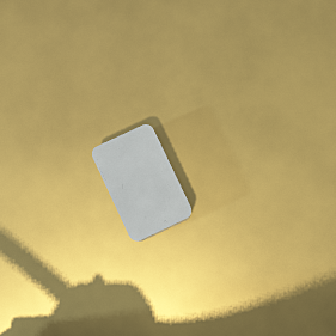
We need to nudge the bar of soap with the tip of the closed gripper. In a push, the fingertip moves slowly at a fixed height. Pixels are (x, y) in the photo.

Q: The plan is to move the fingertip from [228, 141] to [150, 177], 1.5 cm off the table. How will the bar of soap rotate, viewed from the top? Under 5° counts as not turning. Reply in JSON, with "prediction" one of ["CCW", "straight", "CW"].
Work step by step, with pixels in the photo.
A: In the photo, it goes mostly left.
The center of mass is at [142, 183].
The push's line passes through the center of mass.
Pushing left, through the center of mass, slides it with almost no turn.
Answer: {"prediction": "straight"}
